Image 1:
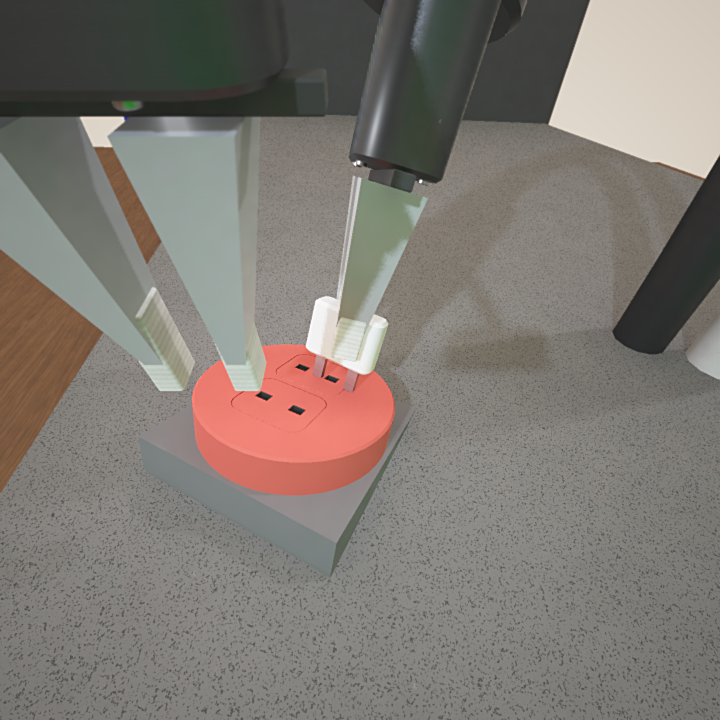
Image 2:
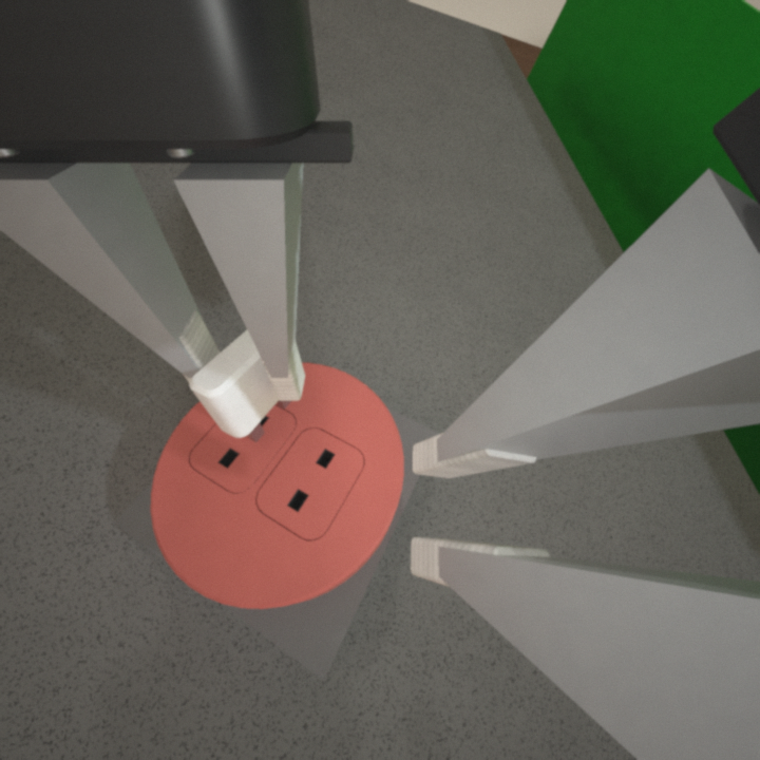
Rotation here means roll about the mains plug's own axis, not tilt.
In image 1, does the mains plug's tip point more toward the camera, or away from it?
Away
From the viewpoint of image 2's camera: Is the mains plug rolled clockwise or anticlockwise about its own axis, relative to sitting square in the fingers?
Clockwise
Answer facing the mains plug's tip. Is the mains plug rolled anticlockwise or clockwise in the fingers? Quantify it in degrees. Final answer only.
27° anticlockwise
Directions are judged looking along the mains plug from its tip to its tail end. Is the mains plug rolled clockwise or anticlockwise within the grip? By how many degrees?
27° anticlockwise
